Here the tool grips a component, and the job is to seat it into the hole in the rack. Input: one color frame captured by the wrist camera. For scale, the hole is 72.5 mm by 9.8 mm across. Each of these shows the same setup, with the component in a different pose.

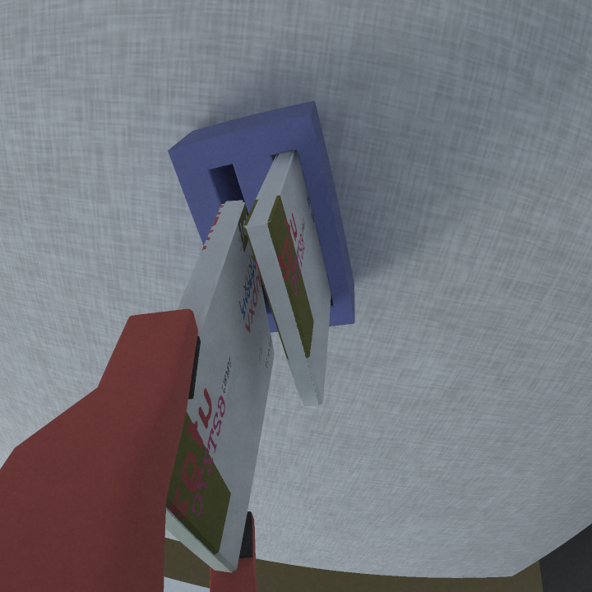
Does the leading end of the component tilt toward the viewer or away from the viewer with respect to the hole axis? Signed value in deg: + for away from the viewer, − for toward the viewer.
-6

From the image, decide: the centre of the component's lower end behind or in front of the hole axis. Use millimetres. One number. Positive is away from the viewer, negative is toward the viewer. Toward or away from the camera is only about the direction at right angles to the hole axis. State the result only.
-4.4

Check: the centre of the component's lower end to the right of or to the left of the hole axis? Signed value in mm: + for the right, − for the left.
7.3
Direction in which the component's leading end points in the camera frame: [0.15, -0.67, 0.73]

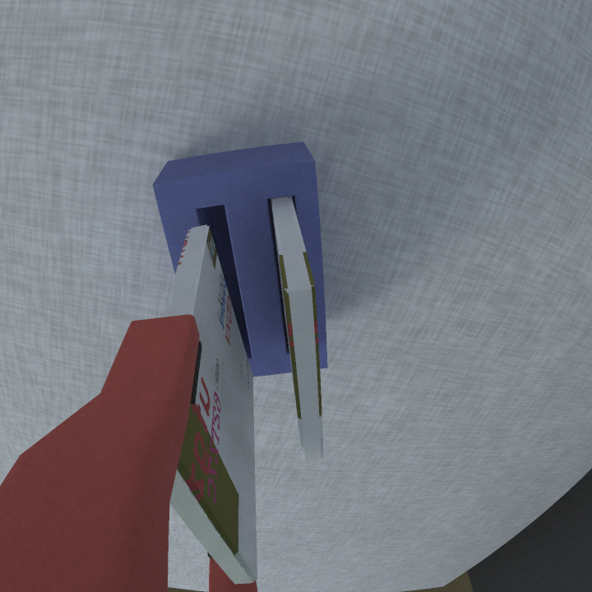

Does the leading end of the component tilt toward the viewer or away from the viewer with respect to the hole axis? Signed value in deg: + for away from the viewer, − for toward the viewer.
0

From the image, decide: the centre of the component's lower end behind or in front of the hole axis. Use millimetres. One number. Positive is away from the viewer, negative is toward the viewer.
0.7

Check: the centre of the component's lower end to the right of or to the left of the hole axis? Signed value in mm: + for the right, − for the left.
-0.8
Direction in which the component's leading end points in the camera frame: [-0.02, -0.55, 0.84]
